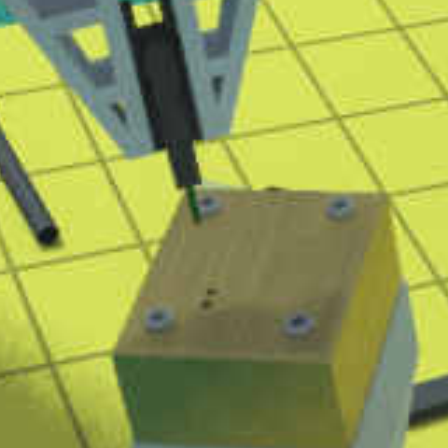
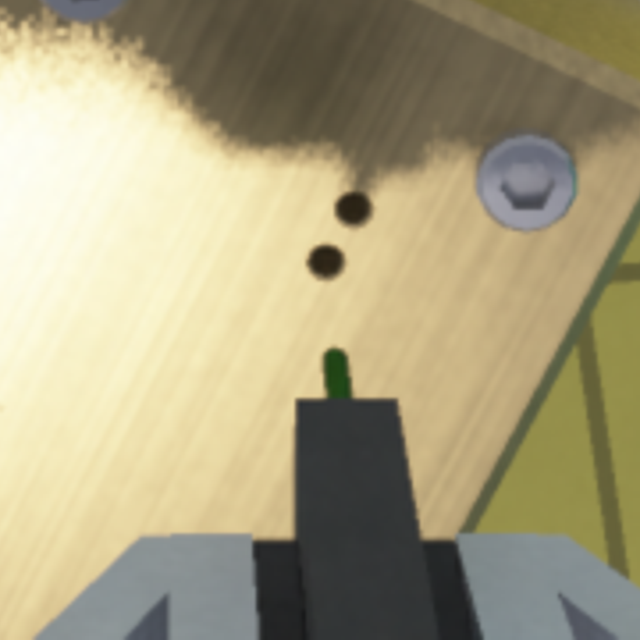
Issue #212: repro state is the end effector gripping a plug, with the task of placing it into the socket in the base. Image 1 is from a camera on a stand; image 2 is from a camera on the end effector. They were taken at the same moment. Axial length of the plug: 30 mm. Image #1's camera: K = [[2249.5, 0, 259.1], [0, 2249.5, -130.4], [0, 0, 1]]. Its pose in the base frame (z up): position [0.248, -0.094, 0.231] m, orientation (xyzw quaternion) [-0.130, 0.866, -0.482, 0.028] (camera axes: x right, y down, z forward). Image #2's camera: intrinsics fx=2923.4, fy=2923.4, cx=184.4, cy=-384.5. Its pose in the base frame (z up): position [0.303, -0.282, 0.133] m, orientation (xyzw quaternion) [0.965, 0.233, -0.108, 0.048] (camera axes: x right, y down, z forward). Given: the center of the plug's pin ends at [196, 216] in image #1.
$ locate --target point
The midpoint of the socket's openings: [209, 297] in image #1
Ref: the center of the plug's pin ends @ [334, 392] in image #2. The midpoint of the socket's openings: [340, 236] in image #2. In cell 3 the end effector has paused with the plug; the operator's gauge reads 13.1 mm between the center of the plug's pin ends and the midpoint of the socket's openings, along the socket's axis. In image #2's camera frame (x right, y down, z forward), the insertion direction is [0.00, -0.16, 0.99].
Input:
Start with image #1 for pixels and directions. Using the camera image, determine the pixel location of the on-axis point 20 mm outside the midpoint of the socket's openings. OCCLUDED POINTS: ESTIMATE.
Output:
[181, 181]
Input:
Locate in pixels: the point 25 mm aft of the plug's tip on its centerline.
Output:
[159, 64]
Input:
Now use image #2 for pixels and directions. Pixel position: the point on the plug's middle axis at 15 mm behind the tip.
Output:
[358, 591]
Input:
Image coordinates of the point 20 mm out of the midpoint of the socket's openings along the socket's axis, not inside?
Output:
[370, 450]
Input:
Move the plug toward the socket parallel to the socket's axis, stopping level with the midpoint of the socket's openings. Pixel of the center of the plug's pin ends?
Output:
[318, 258]
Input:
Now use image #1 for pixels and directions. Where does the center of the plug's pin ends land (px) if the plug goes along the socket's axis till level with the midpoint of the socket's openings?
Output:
[214, 291]
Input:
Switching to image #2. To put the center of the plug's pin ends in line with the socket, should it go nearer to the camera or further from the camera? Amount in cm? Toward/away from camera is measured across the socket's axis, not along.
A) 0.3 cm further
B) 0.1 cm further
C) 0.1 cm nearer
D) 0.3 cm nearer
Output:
C
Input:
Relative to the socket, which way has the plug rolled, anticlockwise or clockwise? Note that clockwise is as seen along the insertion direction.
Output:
anticlockwise
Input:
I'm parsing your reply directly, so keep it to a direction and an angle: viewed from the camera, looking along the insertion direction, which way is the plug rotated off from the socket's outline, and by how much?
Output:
counterclockwise 26.1°
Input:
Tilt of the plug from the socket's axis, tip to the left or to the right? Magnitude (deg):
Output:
0.0°
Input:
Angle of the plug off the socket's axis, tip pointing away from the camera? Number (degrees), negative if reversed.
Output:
0.0
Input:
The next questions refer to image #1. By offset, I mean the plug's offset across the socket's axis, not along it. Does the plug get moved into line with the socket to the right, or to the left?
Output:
left
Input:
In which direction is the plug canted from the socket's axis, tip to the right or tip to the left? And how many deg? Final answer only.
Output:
0.0°
